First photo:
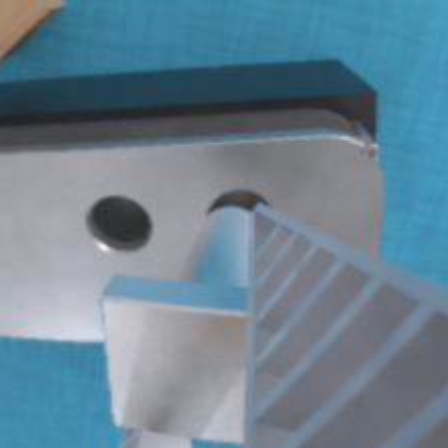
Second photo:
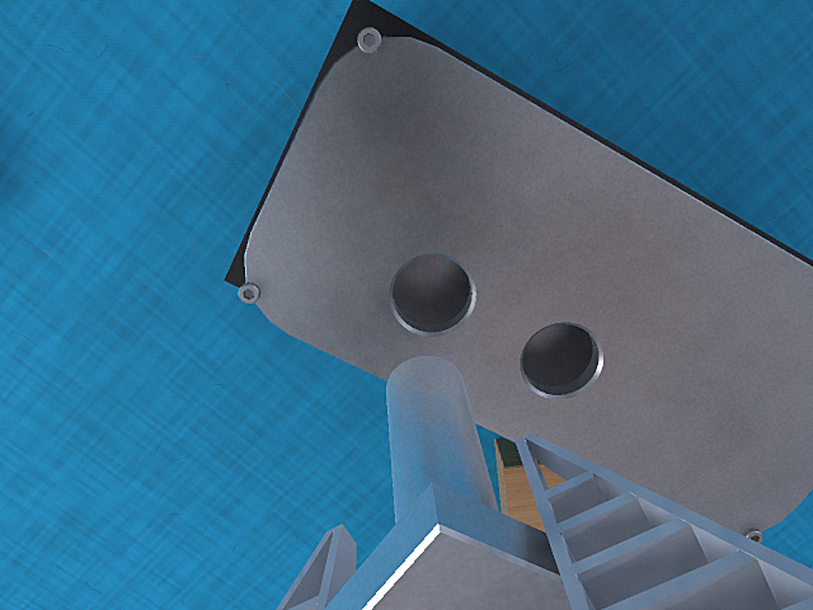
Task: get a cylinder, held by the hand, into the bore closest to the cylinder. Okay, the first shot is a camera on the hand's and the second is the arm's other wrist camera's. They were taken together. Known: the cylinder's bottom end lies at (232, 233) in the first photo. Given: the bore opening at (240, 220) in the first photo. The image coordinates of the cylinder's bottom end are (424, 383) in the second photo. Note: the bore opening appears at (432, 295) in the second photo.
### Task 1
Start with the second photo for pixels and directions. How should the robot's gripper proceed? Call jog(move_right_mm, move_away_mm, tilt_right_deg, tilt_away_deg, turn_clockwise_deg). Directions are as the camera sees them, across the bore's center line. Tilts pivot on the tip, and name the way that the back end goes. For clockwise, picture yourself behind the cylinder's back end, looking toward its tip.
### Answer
jog(4.5, -9.8, -2, -10, 0)
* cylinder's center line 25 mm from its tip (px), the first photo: (218, 287)
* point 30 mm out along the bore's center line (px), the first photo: (245, 282)
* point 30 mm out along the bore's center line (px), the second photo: (442, 343)
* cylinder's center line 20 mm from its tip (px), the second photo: (435, 451)
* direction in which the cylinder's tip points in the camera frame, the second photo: [-0.07, -0.45, 0.89]
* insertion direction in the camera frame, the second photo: [-0.02, -0.30, 0.95]
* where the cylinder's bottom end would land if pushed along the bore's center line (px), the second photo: (419, 338)
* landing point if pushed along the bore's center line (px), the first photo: (230, 188)
